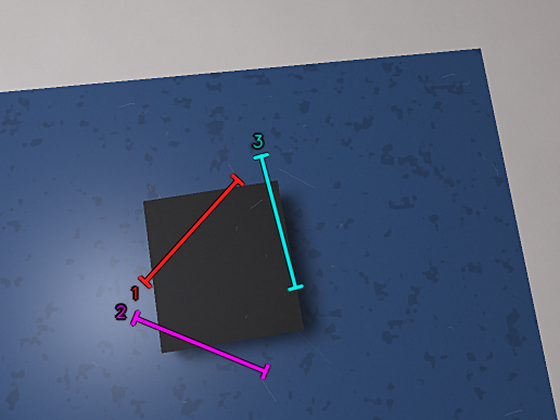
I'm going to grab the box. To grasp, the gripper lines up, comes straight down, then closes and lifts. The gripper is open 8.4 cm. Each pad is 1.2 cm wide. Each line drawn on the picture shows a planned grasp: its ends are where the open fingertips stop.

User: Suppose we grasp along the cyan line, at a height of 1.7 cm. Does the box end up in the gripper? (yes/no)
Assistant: no
